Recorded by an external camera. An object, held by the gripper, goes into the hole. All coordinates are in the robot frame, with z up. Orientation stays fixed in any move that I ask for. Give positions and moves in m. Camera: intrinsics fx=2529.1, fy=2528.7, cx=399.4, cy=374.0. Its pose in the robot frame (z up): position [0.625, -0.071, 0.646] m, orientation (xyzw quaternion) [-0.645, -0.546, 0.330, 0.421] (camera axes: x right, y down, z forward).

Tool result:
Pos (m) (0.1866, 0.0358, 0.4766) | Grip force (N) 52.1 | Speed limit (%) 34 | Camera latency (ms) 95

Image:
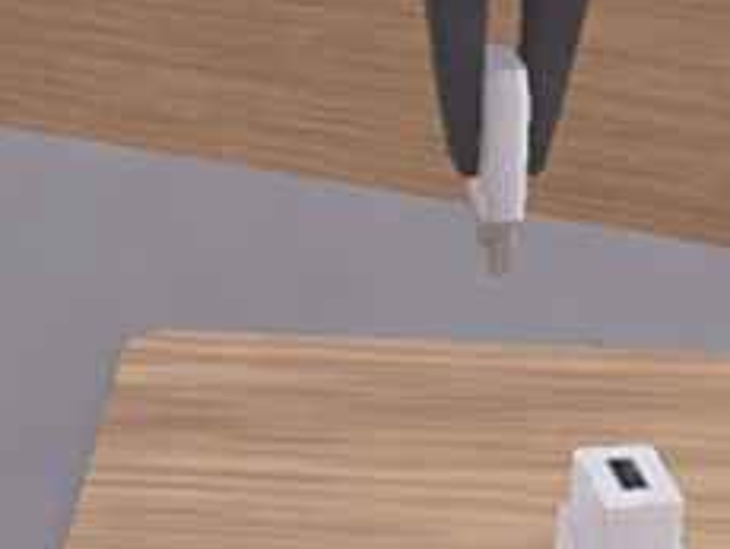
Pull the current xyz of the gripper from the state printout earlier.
(0.1866, 0.0358, 0.4766)
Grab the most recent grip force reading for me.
52.1 N
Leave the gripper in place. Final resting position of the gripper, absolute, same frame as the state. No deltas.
(0.1866, 0.0358, 0.4766)
